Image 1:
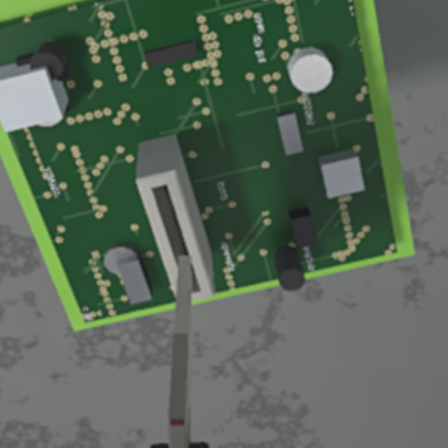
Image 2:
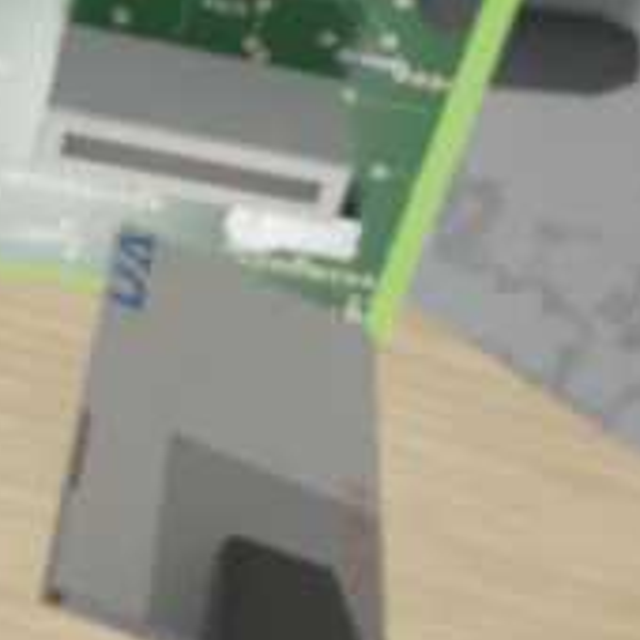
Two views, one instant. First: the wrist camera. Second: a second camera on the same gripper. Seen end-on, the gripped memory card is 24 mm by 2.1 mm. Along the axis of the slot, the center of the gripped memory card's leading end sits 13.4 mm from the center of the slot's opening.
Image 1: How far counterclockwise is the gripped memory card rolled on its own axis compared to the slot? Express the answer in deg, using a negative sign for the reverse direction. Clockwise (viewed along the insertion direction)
-14
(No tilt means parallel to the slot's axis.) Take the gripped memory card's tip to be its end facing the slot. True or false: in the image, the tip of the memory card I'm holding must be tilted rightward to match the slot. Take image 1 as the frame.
False
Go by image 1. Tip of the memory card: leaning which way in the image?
Right
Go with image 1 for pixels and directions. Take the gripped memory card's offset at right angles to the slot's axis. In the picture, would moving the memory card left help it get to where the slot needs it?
Yes
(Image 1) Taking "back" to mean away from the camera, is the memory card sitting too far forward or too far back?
too far back
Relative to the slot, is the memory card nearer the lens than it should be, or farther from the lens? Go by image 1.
Farther
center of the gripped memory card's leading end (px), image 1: [185, 314]
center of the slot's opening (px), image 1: [176, 241]
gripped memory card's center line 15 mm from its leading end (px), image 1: [182, 384]
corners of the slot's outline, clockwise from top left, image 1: [150, 187], [166, 184], [201, 291], [186, 294]
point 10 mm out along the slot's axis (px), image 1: [177, 277]
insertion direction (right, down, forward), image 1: [-0.03, -0.37, 0.93]
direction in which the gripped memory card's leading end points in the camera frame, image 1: [0.02, -0.34, 0.94]
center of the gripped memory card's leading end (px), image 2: [246, 283]
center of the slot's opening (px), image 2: [192, 169]
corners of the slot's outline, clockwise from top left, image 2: [64, 130], [324, 182], [316, 207], [57, 156]
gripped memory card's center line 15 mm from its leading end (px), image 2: [234, 433]
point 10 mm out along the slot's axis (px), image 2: [188, 244]
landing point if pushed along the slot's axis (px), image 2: [246, 179]
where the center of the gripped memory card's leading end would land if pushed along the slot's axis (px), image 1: [184, 263]
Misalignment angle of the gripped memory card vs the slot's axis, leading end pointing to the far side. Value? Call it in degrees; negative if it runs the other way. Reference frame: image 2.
-1
